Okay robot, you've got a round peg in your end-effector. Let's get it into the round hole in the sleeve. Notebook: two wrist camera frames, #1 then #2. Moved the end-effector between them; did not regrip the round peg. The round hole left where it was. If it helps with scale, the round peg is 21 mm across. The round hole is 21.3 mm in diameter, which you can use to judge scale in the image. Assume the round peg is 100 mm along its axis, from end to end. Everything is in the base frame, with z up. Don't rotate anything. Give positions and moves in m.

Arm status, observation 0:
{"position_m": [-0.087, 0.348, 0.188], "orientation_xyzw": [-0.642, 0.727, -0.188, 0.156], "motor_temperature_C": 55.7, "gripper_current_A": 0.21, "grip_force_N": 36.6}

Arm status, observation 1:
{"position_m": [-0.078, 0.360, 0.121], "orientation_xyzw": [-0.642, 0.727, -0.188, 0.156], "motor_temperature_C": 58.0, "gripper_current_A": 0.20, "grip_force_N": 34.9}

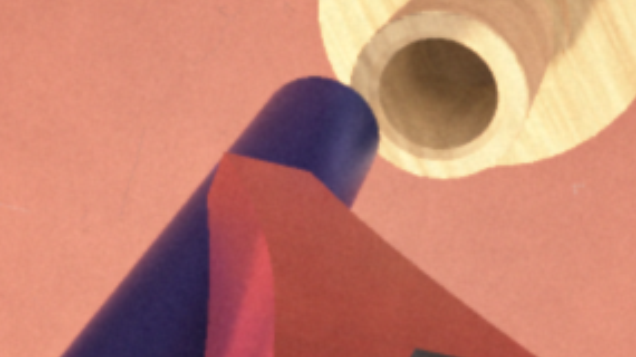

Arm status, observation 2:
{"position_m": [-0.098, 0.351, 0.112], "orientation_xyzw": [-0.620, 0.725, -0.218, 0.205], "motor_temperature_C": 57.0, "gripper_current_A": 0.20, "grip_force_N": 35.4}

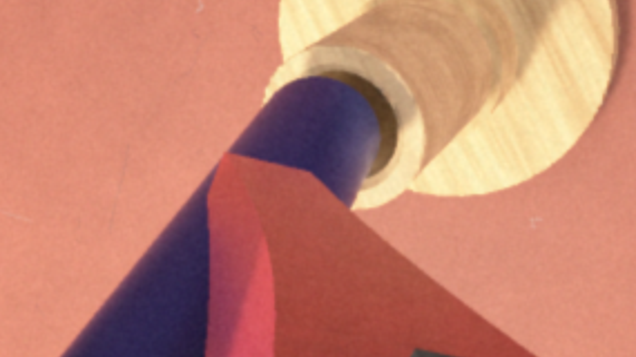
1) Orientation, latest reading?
[-0.620, 0.725, -0.218, 0.205]
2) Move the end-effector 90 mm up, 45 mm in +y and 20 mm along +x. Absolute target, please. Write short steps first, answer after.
Now at [-0.098, 0.351, 0.112]
Move by [0.020, 0.045, 0.090]
x: -0.098 + 0.020 = -0.078
y: 0.351 + 0.045 = 0.396
z: 0.112 + 0.090 = 0.202
Answer: [-0.078, 0.396, 0.202]
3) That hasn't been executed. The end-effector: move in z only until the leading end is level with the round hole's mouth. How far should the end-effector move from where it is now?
[0.000, 0.000, -0.006]
